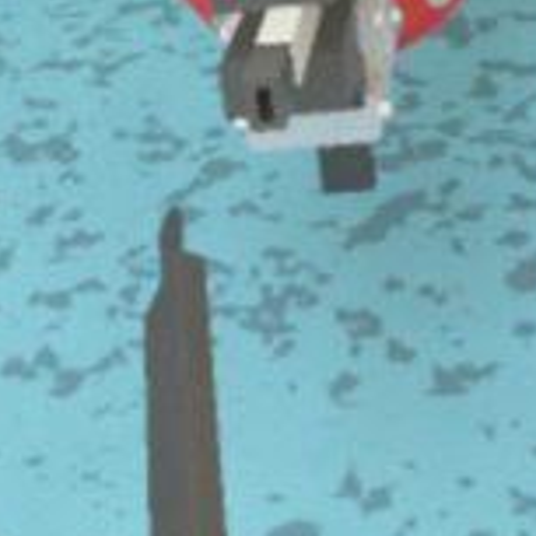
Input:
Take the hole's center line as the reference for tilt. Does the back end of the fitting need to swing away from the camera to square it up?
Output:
No
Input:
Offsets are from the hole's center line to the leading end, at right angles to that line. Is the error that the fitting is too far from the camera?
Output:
Yes
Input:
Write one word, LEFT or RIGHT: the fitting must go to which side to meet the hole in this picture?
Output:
RIGHT
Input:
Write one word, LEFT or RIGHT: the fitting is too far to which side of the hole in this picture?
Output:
LEFT
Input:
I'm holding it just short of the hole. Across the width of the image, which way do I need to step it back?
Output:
To the right.
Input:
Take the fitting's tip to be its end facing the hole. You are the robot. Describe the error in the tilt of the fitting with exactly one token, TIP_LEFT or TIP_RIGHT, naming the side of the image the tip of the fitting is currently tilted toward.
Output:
TIP_LEFT
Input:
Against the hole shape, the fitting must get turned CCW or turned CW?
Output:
CCW
